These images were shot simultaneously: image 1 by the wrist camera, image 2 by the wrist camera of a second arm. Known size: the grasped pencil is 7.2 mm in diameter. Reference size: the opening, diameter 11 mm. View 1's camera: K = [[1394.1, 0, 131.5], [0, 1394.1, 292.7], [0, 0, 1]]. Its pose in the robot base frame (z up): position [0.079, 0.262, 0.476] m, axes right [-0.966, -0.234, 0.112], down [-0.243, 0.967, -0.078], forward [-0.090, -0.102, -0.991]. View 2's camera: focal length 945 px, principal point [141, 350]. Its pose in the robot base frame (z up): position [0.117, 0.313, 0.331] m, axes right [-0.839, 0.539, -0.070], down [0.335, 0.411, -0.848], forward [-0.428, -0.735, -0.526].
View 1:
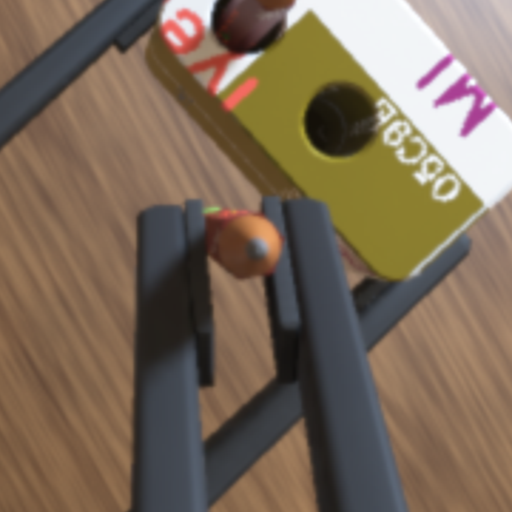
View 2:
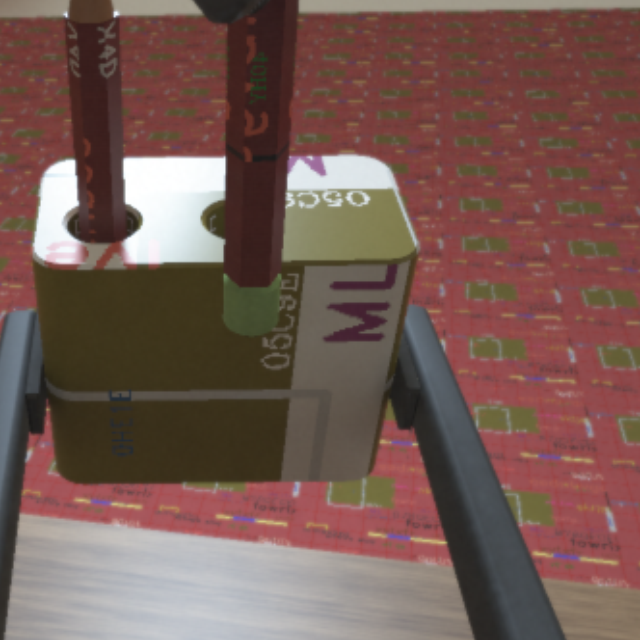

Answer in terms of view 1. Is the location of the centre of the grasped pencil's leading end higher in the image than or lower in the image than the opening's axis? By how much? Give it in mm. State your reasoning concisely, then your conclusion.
Leading end at [212, 231], opening at [339, 121]
Gap along the axis ≈ 0.3 mm
Pushed straight in, it lands at [212, 231]
Its miss has a component of 109.8 px down in the image
Scale that way ≈ 6.62 px/mm
Offset = 109.8 / 6.62 = 16.6 mm
Answer: lower, 16.6 mm

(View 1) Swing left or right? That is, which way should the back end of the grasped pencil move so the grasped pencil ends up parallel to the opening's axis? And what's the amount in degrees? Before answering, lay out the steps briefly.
Leading end at [212, 231]
50 mm back along its center line: [234, 240]
If it were straight, that would be at [252, 239]
The difference has a component of 18.1 px left
At about 8.62 px/mm, that's 18.1 / 8.62 = 2.1 mm
Its back end leans asin(2.1 / 50) = 2° that way, so its leading end points right
Answer: right, 2 degrees

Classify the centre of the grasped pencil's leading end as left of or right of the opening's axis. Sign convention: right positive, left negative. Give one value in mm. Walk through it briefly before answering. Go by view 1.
Leading end at [212, 231], opening at [339, 121]
Gap along the axis ≈ 0.3 mm
Pushed straight in, it lands at [212, 231]
Its miss has a component of 126.8 px left
Scale that way ≈ 6.57 px/mm
Offset = 126.8 / 6.57 = 19.3 mm
Answer: -19.3

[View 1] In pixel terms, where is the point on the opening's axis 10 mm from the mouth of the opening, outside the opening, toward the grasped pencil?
[352, 117]

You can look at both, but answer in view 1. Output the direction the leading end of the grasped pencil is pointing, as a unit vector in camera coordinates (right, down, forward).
[0.01, -0.06, 1.00]

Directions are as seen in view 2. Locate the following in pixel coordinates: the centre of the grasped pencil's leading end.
[250, 323]

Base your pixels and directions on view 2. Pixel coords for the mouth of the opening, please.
[241, 218]

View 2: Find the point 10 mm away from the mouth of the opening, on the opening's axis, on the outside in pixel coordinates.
[244, 159]

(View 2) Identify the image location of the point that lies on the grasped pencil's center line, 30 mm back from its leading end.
[258, 114]

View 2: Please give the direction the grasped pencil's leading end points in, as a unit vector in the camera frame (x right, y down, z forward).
[0.05, 0.74, 0.67]

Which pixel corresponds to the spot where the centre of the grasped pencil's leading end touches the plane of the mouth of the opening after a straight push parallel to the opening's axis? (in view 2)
[250, 325]

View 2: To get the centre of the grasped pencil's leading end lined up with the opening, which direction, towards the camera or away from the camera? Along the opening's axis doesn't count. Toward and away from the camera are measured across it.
away

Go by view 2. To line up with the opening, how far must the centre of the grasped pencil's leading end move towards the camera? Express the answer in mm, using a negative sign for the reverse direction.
-25.3
